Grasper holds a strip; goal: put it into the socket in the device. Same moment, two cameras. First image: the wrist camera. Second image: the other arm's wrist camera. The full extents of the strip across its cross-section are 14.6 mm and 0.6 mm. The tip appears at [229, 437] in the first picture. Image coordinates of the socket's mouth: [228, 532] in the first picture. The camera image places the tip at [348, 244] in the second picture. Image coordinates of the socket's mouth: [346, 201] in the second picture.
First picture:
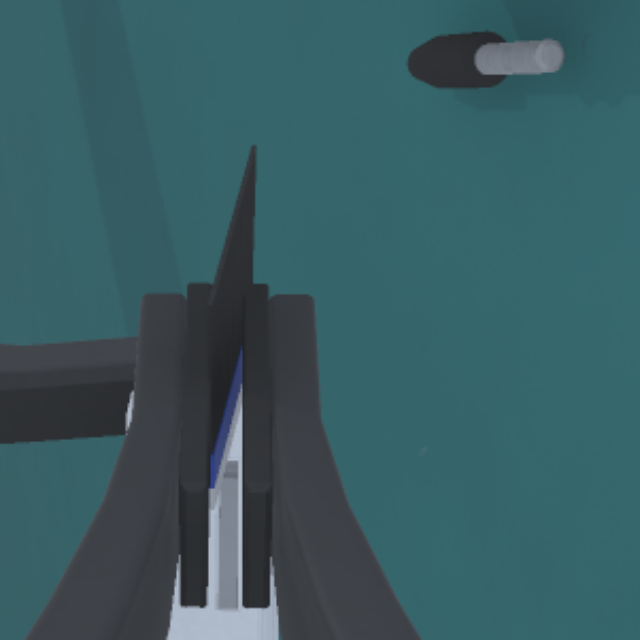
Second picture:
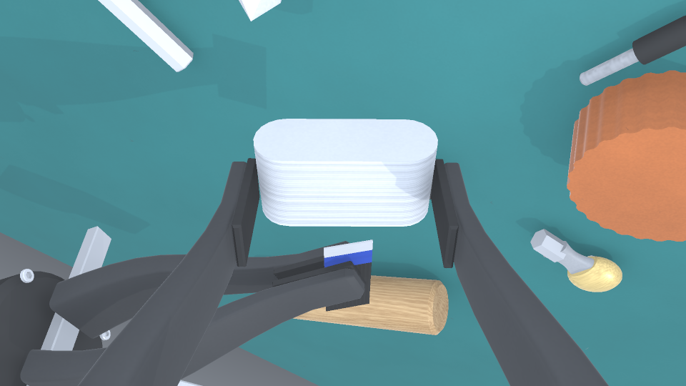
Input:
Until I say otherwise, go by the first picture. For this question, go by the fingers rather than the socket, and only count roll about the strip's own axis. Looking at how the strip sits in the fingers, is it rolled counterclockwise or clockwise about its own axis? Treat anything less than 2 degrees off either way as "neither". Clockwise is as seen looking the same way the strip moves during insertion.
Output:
Clockwise
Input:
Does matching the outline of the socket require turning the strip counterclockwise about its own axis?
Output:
Yes
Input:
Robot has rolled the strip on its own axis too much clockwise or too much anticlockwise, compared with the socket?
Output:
clockwise
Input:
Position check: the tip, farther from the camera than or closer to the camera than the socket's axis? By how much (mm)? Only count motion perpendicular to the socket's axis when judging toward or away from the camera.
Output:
Farther, 0.6 mm
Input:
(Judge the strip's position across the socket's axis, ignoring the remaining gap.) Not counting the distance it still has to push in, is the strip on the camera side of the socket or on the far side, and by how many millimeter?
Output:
On the far side, 0.6 mm.
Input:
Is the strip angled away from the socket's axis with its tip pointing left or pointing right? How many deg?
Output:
0 degrees
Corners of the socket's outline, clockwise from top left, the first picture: [220, 459], [238, 459], [237, 607], [218, 607]
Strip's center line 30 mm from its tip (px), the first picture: [232, 242]
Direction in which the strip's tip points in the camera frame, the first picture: [-0.02, 0.50, 0.86]
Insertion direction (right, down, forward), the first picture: [-0.02, 0.50, 0.86]
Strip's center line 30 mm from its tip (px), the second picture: [347, 302]
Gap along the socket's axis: 18.0 mm
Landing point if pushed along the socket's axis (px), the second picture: [348, 201]
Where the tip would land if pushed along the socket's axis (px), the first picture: [228, 526]
